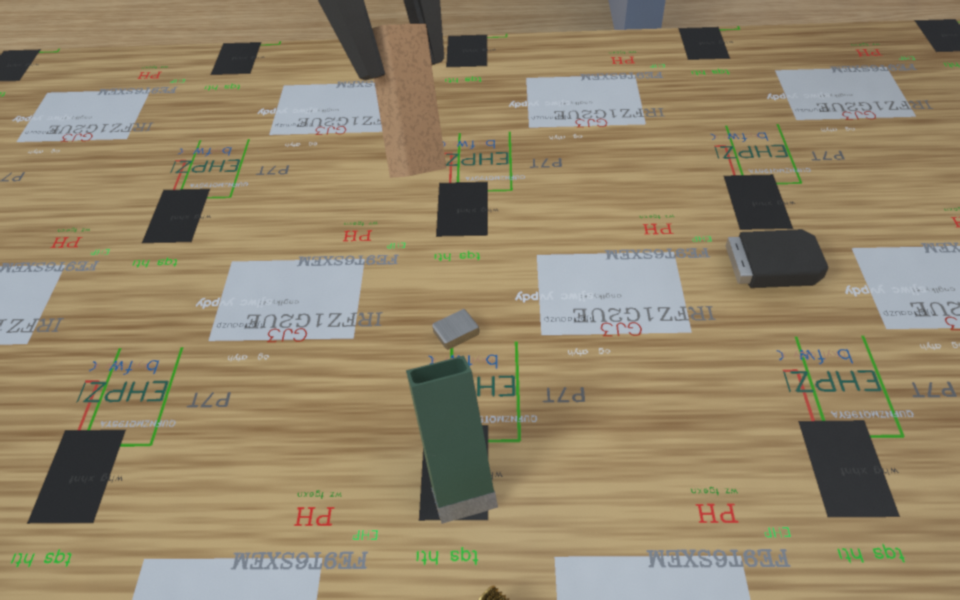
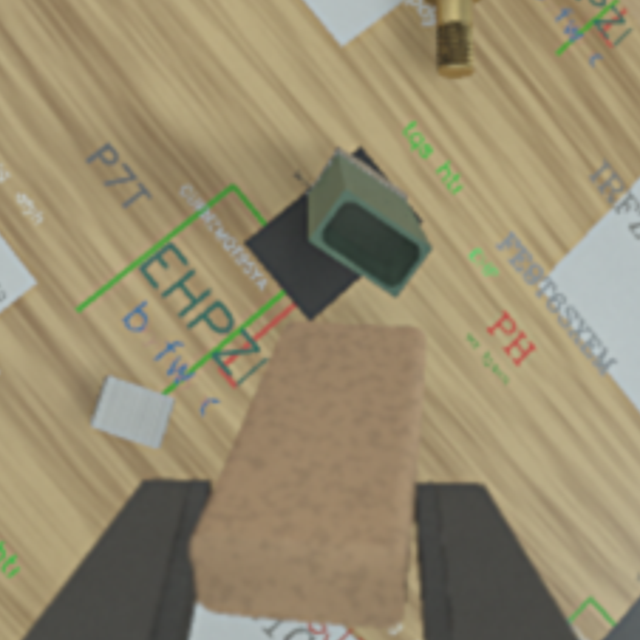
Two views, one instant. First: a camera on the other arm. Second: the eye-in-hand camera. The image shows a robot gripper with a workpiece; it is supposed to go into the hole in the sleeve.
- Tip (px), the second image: (353, 357)
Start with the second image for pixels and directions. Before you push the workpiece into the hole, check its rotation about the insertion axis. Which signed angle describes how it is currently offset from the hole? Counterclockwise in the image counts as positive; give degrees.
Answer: +35°
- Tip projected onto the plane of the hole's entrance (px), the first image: (455, 363)
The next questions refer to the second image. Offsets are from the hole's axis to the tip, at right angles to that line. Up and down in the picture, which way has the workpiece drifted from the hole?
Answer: Up
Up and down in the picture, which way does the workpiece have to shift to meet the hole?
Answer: Down
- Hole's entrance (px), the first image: (438, 370)
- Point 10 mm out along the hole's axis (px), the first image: (433, 349)
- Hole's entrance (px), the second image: (371, 244)
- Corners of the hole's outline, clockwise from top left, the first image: (409, 370), (461, 357), (468, 370), (413, 384)
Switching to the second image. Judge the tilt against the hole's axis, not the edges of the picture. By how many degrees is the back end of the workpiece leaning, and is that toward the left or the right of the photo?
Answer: 9°, toward the left.
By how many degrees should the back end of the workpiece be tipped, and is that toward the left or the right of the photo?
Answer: 9°, toward the right.
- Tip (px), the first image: (418, 172)
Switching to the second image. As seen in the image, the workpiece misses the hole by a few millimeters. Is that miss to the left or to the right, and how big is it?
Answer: To the left, 8 mm
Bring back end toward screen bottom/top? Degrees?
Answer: Toward screen top, 6°
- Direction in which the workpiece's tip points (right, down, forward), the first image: [0.14, 0.96, 0.24]
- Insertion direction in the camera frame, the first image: [0.16, 0.90, 0.41]
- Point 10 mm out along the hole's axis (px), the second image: (374, 255)
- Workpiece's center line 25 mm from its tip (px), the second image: (331, 447)
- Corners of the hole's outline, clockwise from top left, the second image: (347, 196), (425, 250), (395, 291), (316, 238)
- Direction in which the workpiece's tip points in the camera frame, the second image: [0.10, -0.22, 0.97]
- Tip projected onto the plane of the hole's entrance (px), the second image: (336, 235)
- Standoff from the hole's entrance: 80 mm
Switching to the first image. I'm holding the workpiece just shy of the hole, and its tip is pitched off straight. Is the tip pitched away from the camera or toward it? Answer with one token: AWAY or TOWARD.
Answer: TOWARD
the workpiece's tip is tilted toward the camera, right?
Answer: yes
